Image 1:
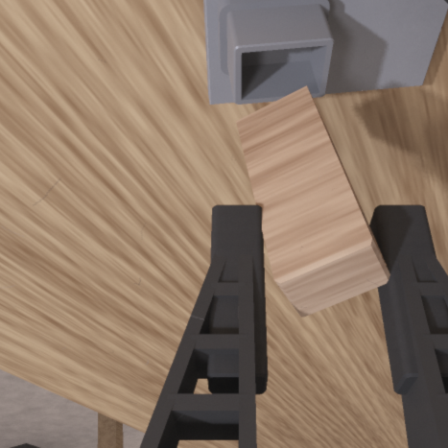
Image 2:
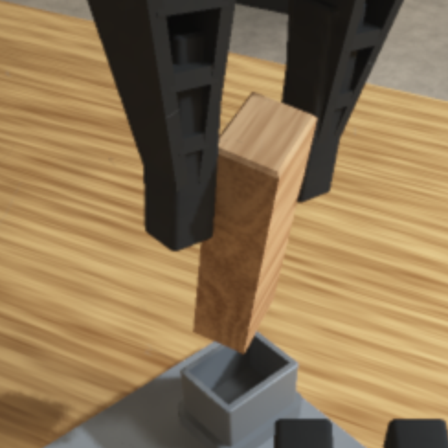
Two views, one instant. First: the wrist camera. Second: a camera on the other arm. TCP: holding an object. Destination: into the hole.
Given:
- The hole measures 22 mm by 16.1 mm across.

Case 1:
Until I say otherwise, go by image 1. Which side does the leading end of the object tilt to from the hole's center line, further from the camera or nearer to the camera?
Further
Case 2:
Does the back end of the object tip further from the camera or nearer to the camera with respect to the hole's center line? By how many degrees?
11° nearer
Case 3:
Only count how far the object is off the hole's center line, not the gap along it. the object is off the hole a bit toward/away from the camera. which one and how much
away, 3.7 mm
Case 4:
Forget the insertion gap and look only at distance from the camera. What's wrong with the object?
Too far from the camera.
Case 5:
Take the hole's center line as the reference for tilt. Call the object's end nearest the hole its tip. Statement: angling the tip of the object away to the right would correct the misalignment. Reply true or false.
true
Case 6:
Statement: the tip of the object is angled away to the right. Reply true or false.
false
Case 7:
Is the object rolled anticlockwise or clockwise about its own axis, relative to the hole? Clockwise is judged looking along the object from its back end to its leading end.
Anticlockwise
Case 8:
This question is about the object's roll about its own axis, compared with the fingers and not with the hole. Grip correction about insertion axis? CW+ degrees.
+26°
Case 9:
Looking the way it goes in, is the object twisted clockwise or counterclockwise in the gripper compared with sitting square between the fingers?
It's twisted counterclockwise in the gripper.
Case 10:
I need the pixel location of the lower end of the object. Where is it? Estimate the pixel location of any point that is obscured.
[281, 121]
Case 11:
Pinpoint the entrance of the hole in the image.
[282, 73]
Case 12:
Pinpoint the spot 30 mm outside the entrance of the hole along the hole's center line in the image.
[304, 159]
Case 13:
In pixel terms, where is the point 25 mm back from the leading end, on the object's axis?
[301, 183]
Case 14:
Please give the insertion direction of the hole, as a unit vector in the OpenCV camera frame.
[-0.13, -0.81, 0.58]
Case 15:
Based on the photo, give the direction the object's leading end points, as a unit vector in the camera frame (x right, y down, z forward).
[-0.13, -0.67, 0.73]
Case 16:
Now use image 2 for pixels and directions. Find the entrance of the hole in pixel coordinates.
[239, 366]
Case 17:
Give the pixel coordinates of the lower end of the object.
[234, 317]
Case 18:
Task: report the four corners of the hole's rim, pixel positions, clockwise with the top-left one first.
[188, 370], [249, 331], [290, 362], [228, 405]
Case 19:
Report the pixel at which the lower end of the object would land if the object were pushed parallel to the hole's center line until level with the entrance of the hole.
[235, 353]
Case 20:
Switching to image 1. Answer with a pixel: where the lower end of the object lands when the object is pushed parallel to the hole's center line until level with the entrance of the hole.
[272, 87]
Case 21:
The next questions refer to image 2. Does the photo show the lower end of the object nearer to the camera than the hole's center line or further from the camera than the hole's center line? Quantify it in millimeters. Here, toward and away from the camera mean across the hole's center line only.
4.9 mm further
